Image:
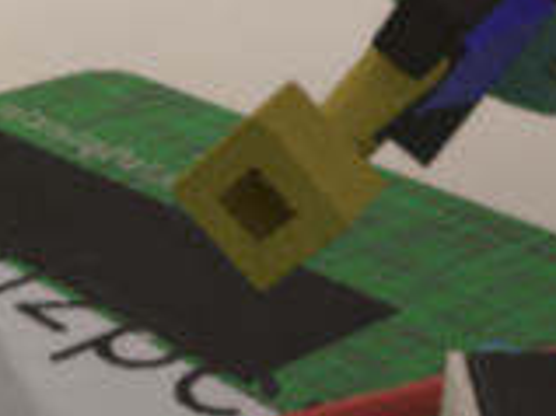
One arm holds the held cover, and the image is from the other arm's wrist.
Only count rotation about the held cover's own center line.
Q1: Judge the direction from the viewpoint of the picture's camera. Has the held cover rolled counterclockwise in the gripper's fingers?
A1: No
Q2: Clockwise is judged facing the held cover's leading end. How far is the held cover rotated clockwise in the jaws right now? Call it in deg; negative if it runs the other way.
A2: 12
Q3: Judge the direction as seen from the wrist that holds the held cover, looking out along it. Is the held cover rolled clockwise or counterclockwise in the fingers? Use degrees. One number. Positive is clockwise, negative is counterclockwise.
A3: -12
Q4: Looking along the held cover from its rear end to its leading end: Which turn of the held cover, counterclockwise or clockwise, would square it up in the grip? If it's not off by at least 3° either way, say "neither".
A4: Clockwise
